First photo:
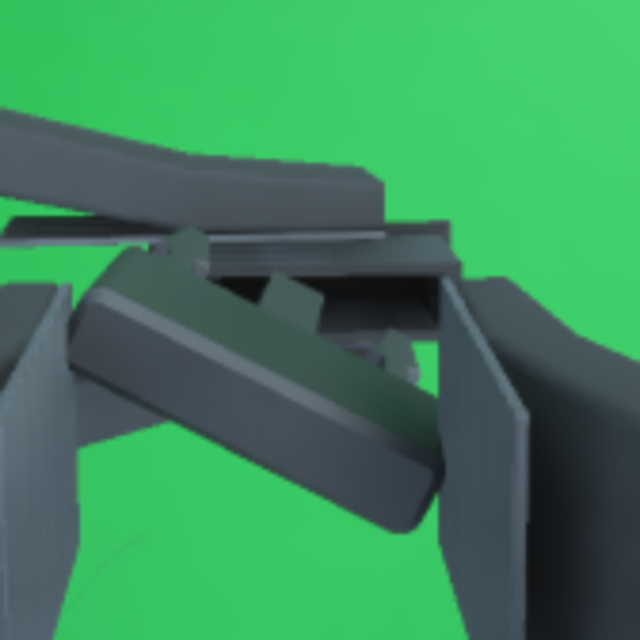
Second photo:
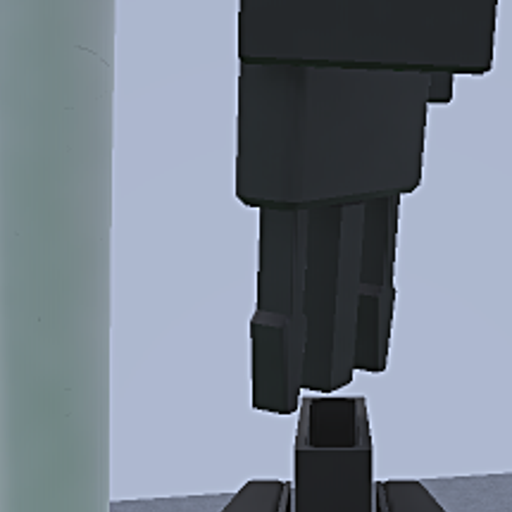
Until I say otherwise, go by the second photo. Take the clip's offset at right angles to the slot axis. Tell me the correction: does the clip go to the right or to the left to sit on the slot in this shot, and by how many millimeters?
To the right, 1 millimeter
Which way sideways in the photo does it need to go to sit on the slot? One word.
right
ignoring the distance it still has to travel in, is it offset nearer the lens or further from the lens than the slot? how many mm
nearer the lens, 2 mm
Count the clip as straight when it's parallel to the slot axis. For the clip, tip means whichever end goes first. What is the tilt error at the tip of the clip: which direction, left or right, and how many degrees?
Left, 3.6°
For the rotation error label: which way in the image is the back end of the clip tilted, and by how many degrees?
Right, 3.6°
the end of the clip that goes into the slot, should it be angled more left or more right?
right
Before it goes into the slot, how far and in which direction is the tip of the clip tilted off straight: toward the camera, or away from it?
6.0° away from the camera
